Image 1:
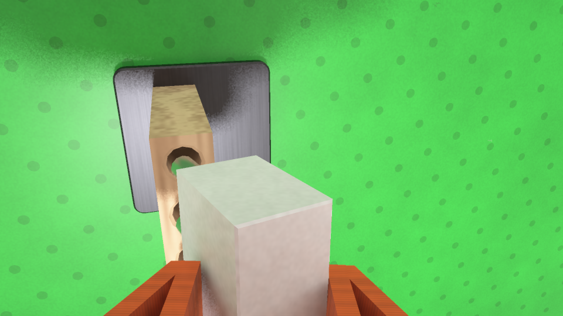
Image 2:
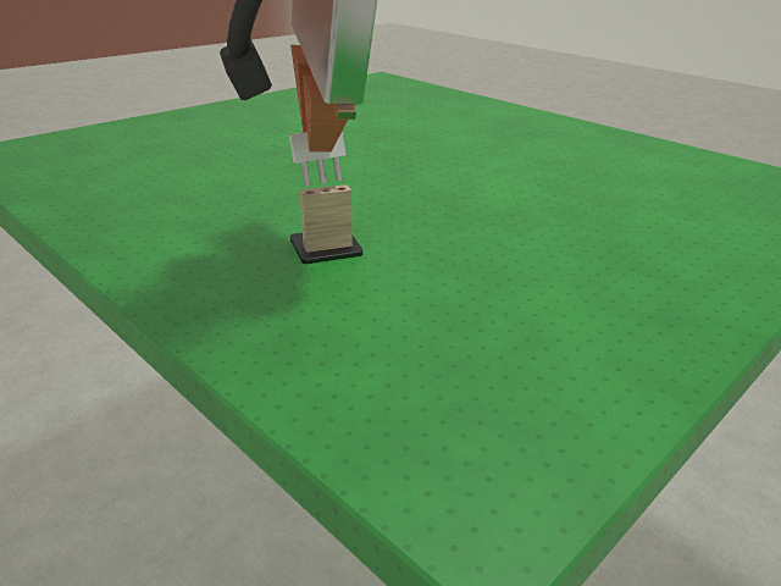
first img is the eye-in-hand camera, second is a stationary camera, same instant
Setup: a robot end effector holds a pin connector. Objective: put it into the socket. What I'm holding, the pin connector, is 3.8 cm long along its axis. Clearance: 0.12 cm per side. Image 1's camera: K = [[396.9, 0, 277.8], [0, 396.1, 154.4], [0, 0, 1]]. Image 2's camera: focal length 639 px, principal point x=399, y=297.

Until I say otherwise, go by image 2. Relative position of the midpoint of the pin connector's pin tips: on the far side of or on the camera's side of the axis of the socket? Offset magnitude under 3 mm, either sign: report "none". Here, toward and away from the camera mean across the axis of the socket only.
none
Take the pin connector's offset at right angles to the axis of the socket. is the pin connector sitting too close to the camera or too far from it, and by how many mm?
too close to the camera, 1 mm
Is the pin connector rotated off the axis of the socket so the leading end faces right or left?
right
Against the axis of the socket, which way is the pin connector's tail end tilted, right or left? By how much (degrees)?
7° left
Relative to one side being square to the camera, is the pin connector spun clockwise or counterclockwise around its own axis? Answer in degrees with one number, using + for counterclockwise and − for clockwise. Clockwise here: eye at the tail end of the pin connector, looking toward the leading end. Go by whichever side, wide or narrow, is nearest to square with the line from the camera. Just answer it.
10
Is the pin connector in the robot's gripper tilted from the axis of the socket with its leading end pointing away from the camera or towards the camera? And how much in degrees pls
15° towards
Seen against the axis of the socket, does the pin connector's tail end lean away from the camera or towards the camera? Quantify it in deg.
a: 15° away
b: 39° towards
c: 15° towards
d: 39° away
a
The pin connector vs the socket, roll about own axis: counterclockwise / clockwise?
clockwise
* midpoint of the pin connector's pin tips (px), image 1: x=187, y=223
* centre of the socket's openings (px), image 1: x=189, y=214
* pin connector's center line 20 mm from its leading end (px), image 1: x=228, y=273
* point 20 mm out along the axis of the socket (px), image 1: x=197, y=272
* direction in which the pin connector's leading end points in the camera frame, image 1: [-0.52, -0.27, 0.81]
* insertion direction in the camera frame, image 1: [-0.27, -0.37, 0.89]
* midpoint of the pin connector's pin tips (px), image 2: x=323, y=183
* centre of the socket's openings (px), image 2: x=325, y=190
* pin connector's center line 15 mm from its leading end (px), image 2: x=320, y=162
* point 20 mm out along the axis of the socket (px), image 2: x=324, y=164
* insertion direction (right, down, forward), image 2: [-0.02, 0.86, 0.51]
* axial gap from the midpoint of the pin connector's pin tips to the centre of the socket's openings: 0.6 cm
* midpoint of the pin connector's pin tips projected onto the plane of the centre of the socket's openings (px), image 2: x=323, y=190
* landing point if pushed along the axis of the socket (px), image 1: x=185, y=208
